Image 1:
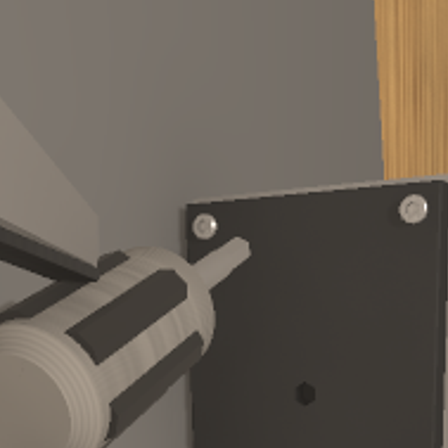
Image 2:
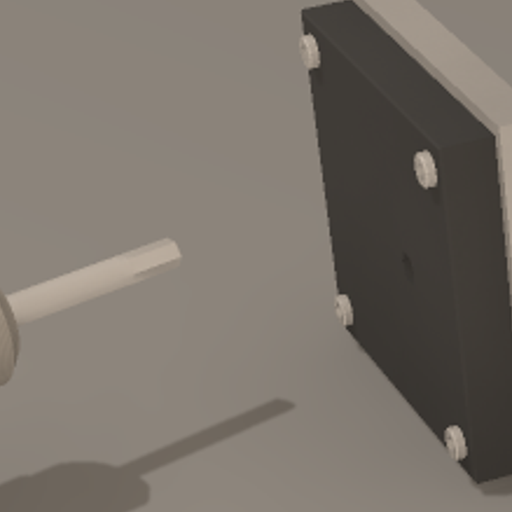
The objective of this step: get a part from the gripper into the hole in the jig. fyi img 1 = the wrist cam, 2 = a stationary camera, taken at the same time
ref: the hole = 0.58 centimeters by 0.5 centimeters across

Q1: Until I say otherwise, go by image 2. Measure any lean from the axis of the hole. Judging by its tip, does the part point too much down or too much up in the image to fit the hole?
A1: up

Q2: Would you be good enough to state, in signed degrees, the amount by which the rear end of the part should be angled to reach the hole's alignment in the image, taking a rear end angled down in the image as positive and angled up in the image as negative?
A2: -6.3°

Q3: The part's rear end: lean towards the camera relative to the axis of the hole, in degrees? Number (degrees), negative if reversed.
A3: 16.0

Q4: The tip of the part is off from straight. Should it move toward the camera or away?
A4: toward

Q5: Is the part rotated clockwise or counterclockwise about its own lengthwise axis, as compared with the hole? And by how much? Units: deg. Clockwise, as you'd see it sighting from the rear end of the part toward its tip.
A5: 1.0 degrees counterclockwise

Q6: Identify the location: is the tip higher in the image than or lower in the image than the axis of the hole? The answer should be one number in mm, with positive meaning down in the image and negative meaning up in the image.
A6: -12

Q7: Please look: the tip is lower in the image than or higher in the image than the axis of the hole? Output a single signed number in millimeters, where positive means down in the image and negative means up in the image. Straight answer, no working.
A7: -12

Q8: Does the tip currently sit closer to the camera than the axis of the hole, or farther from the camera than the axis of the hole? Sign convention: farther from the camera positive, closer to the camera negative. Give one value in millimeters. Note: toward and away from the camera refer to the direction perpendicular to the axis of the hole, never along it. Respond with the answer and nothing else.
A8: 29

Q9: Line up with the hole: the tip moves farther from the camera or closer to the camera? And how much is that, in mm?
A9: 29 mm closer
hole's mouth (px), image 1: (304, 394)
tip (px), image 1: (239, 249)
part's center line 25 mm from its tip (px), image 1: (188, 287)
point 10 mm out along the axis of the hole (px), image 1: (289, 398)
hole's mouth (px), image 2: (408, 268)
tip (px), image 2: (174, 251)
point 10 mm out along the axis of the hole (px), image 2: (351, 282)
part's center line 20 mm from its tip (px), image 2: (75, 288)
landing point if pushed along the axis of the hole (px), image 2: (347, 211)
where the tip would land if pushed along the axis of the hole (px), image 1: (295, 255)
